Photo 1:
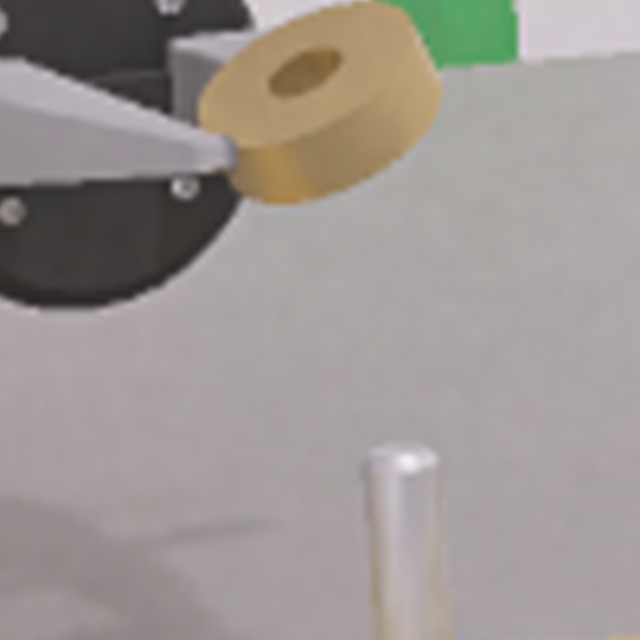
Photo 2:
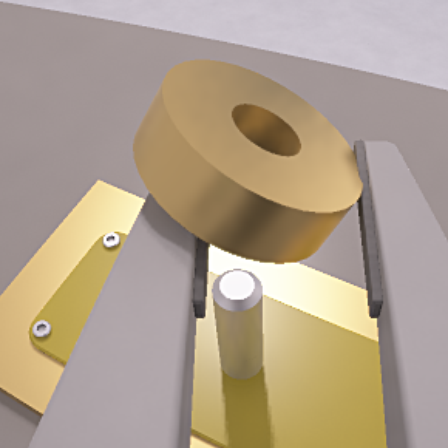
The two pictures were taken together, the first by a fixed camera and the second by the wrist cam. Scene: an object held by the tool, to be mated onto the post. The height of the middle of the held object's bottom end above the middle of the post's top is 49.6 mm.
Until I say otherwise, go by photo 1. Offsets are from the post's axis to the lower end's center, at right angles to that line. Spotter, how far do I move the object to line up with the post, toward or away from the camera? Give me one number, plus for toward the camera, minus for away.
+10 mm
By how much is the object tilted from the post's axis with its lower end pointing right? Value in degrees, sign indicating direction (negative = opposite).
20
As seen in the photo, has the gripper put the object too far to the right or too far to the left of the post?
It has put it too far to the left.
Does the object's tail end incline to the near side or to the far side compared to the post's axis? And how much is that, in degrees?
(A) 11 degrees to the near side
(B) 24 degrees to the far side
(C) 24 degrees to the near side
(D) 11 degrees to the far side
C
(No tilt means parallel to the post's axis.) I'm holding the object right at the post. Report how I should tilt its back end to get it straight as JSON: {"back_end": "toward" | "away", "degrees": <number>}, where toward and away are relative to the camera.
{"back_end": "away", "degrees": 24}
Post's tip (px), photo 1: [400, 449]
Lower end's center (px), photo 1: [335, 131]
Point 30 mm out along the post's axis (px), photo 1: [386, 260]
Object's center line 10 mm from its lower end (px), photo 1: [309, 81]
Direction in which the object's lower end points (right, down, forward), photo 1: [0.46, 0.78, 0.43]
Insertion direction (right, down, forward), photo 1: [0.09, 0.99, 0.11]
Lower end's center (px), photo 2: [233, 181]
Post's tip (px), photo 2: [237, 285]
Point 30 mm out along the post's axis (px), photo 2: [232, 203]
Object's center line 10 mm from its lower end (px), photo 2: [261, 137]
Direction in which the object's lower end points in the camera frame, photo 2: [-0.49, 0.72, 0.49]
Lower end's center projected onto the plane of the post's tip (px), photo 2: [240, 327]
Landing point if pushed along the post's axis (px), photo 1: [358, 439]
